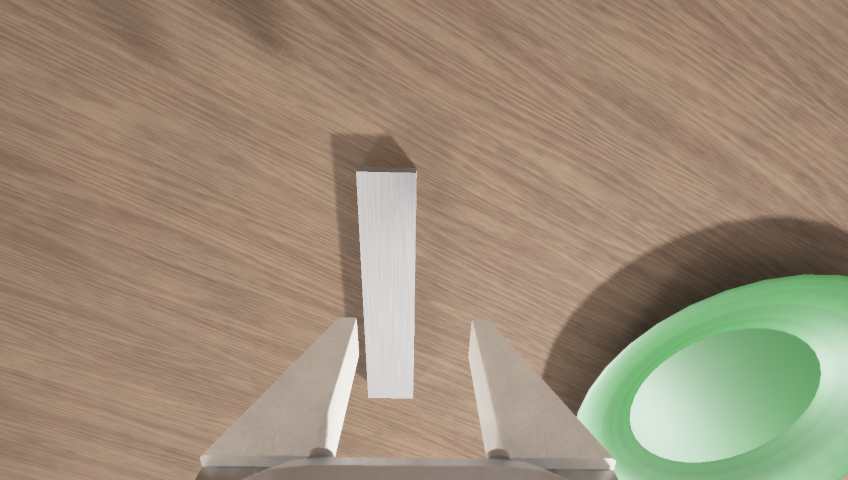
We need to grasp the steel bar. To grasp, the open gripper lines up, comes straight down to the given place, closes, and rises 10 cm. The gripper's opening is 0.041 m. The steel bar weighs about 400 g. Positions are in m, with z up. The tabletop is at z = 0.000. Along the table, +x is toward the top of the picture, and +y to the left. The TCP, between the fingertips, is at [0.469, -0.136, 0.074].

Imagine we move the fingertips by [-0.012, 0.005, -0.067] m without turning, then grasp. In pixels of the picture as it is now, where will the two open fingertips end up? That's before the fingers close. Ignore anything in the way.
[370, 275] and [444, 276]

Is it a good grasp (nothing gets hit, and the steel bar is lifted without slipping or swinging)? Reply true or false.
false

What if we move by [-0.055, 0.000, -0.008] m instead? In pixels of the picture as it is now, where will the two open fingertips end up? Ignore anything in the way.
[370, 424] and [461, 425]

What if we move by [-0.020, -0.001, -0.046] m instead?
[378, 310] and [458, 311]

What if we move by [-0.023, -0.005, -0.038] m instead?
[384, 323] and [467, 324]

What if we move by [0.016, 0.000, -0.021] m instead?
[363, 270] and [465, 272]
